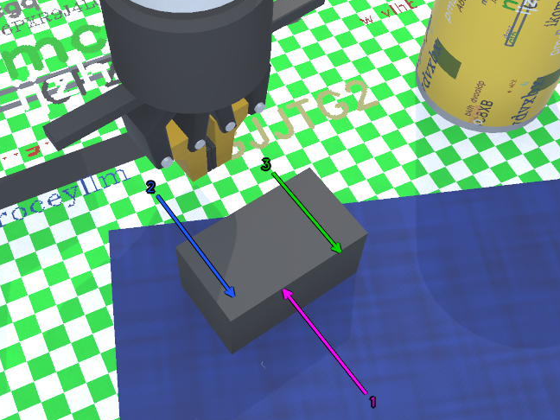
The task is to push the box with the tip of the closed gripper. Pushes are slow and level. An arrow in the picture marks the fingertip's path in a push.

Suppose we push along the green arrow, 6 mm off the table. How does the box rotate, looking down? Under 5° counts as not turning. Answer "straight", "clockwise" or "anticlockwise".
clockwise
